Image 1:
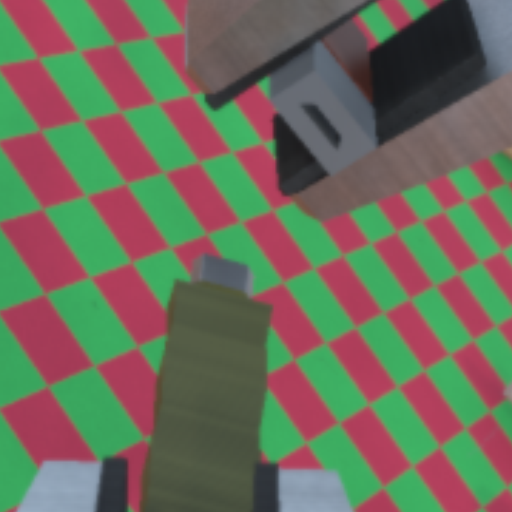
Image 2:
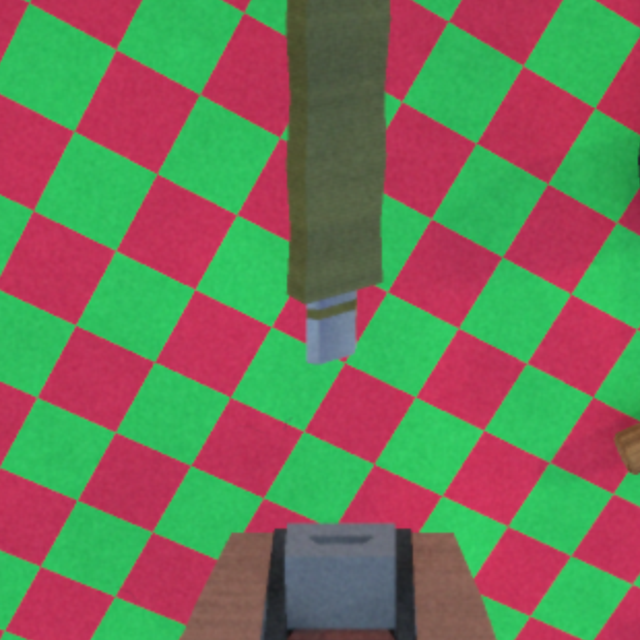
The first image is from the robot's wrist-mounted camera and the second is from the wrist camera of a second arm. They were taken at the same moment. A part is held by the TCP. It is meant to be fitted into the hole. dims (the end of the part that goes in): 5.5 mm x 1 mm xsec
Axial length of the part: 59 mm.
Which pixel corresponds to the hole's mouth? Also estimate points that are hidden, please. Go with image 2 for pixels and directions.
[340, 539]
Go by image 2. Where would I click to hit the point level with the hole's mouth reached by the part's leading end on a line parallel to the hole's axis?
[335, 472]
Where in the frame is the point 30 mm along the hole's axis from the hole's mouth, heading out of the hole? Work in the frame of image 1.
[330, 305]
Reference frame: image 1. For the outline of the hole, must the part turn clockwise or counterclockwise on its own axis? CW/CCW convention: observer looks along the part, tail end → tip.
Clockwise
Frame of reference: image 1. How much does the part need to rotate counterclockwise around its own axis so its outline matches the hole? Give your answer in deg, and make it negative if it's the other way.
-37
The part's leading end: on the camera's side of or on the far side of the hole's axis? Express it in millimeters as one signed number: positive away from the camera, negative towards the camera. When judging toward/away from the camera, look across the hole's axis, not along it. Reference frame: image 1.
+7
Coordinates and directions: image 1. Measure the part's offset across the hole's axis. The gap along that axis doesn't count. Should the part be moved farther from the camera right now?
No
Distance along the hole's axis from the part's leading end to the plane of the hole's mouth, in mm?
12 mm
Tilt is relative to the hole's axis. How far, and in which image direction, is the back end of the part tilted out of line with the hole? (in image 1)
2° to the left
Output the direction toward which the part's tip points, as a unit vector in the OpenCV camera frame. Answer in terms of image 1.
[0.07, -0.53, 0.85]
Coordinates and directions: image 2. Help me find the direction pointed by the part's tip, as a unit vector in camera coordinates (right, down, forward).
[-0.02, 0.89, 0.46]
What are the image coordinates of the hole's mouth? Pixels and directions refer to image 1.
[323, 124]
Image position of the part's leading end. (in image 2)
[334, 357]
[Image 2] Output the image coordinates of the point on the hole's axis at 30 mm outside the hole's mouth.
[336, 221]
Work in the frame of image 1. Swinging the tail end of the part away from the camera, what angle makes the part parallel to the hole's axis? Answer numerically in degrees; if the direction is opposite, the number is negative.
0
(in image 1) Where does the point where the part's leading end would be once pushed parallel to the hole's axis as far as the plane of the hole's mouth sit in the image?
[227, 193]
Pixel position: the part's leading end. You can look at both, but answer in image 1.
[224, 263]
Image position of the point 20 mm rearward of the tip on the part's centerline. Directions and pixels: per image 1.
[210, 395]
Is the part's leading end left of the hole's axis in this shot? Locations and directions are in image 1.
Yes
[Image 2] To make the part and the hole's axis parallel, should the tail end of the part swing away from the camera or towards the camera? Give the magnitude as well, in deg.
Towards, 1°
